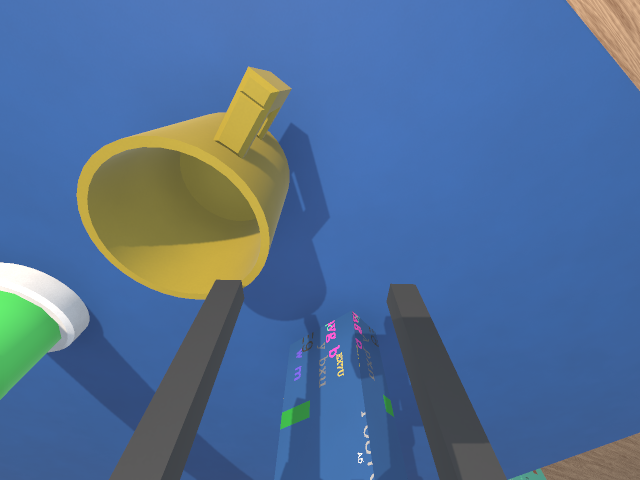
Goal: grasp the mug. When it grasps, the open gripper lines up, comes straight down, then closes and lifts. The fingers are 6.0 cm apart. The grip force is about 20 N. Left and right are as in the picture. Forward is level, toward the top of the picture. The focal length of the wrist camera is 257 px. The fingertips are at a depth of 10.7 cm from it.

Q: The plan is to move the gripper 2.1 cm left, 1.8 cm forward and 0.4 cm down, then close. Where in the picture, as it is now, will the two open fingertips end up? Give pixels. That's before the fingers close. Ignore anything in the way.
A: (184, 245) and (337, 248)

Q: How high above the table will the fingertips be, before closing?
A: 8.0 cm

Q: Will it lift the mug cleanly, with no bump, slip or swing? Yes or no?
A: No
